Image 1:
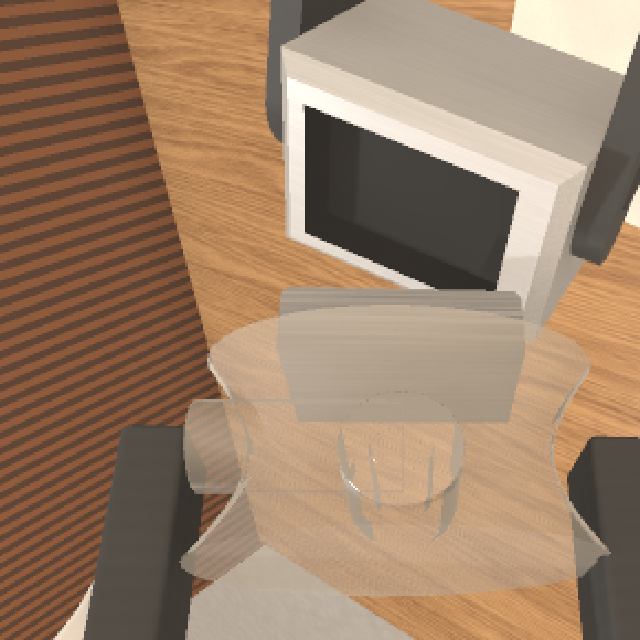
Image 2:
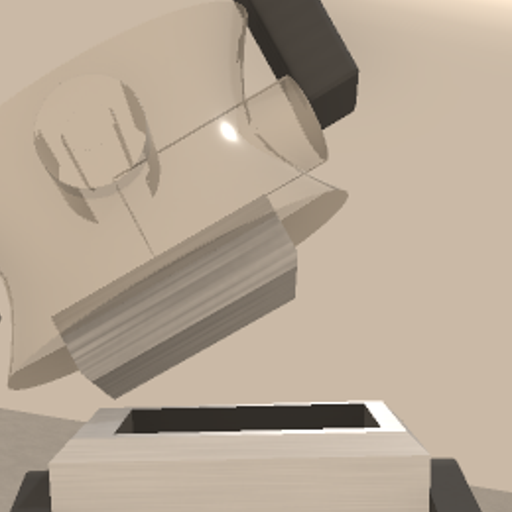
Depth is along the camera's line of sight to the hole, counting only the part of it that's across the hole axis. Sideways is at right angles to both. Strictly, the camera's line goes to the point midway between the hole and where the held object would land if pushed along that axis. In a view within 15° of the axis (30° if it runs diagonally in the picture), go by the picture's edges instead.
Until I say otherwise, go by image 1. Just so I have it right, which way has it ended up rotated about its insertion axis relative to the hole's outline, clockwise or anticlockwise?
Anticlockwise
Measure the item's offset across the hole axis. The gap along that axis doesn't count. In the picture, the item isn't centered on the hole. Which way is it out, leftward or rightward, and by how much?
Rightward, 10.7 mm
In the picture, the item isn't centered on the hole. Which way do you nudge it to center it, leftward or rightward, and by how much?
Leftward, 10.7 mm
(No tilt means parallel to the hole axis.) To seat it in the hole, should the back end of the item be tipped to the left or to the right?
left
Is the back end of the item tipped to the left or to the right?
right
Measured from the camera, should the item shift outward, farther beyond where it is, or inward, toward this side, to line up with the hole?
Inward
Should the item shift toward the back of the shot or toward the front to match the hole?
Toward the front
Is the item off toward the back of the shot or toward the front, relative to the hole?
Toward the back
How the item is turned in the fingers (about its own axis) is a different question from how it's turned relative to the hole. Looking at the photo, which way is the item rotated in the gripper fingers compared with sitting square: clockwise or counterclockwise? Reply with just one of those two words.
counterclockwise
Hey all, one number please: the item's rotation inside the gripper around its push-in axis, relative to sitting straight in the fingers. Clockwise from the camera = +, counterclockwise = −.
-3°
